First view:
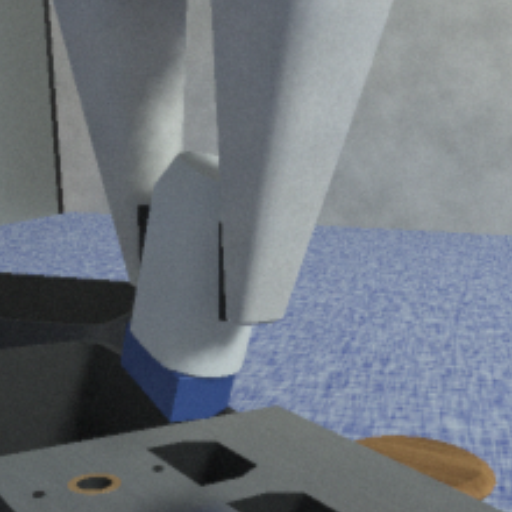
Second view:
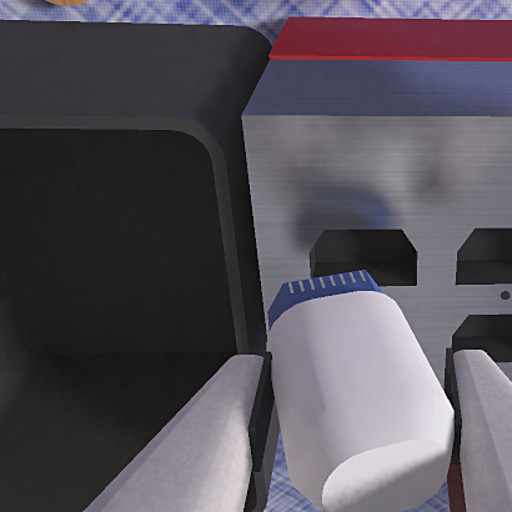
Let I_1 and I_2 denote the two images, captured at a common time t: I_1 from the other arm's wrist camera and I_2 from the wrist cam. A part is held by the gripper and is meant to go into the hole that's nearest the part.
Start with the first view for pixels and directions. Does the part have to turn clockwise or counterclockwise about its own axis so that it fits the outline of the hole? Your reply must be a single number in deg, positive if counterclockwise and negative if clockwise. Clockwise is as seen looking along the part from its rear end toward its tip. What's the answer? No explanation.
0.2

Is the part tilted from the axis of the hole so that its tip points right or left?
Left

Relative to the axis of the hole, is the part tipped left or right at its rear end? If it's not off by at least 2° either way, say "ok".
Right

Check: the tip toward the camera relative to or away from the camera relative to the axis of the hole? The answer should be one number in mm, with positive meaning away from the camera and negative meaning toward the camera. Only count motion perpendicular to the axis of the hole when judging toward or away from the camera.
5

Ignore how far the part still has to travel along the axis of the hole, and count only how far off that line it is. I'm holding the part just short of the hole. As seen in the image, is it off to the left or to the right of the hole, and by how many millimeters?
To the left, 5 mm

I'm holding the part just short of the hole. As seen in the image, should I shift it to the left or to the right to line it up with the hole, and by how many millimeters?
To the right, 5 mm

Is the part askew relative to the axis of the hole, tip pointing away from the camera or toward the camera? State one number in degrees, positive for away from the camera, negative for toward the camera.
11.5

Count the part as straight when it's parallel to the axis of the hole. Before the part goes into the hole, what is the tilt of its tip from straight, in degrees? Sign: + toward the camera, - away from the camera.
-11.5°
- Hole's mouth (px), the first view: [205, 459]
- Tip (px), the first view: [177, 390]
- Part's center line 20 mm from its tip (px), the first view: [197, 289]
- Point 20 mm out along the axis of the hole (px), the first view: [204, 354]
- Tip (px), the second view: [326, 307]
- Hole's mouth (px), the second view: [363, 258]
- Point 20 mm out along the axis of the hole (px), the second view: [360, 326]
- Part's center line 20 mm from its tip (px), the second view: [351, 377]
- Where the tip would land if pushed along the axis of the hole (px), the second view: [331, 267]
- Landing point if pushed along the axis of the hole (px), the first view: [178, 450]

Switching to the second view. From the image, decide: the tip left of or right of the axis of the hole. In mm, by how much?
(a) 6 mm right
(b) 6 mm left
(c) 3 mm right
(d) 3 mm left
b

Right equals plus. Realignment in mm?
6 mm

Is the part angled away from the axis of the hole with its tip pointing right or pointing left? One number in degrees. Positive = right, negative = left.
-14.9

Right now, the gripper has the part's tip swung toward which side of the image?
Left
